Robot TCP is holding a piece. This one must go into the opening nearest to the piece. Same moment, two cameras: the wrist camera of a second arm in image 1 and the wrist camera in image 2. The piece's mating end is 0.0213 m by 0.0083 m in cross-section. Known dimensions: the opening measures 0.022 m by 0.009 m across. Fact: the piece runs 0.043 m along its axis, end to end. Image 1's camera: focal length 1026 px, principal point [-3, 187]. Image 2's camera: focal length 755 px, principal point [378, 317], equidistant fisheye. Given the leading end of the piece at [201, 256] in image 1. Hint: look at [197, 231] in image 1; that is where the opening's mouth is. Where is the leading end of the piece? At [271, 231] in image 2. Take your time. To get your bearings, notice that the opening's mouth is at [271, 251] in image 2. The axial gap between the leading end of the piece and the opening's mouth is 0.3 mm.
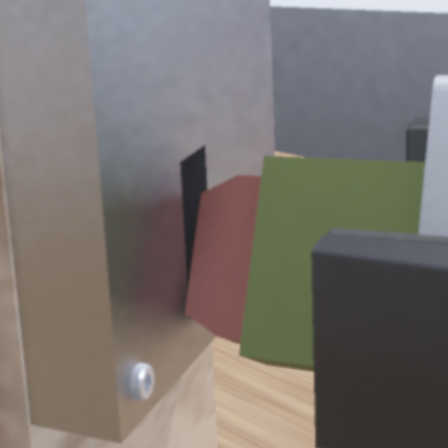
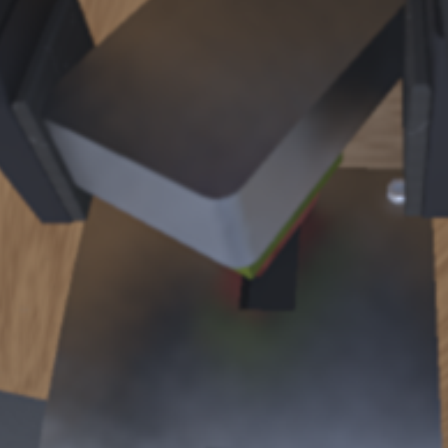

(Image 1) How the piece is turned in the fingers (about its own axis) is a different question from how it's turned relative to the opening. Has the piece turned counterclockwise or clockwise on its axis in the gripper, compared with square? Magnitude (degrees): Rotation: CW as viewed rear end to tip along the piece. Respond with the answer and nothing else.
Clockwise, 30 deg
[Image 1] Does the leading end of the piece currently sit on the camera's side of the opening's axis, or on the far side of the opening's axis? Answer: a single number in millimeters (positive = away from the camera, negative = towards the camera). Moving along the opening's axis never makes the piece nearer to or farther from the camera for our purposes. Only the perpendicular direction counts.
1
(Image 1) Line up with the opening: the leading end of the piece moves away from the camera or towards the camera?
Towards
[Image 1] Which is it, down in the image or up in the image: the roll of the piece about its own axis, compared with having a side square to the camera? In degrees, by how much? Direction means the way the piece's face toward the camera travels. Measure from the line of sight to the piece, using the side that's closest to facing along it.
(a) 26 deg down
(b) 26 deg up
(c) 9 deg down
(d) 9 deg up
d
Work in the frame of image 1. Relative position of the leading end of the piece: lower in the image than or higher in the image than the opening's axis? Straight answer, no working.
Lower
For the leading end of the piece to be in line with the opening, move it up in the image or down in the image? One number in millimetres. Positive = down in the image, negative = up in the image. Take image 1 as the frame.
-3
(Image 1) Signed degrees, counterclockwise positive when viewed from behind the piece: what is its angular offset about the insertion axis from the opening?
-30
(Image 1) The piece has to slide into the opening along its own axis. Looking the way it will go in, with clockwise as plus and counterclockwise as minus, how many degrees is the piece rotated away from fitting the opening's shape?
+30°
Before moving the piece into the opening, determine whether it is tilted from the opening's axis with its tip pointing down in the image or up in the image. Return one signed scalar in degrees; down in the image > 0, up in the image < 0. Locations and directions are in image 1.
0
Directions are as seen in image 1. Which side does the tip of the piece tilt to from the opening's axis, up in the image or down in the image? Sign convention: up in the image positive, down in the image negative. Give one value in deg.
0
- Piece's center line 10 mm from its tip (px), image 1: [274, 263]
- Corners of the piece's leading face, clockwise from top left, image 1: [201, 192], [216, 203], [200, 319], [184, 313]
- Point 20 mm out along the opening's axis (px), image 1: [350, 244]
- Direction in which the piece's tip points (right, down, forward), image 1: [-0.86, -0.05, 0.51]
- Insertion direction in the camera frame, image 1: [-0.84, -0.06, 0.53]
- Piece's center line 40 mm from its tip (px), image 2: [235, 51]
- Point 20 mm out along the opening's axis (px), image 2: [257, 174]
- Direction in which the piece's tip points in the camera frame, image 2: [0.00, 0.47, 0.88]
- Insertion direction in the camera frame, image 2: [-0.02, 0.46, 0.89]
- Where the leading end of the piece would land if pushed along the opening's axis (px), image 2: [272, 232]
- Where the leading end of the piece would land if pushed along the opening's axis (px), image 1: [199, 256]
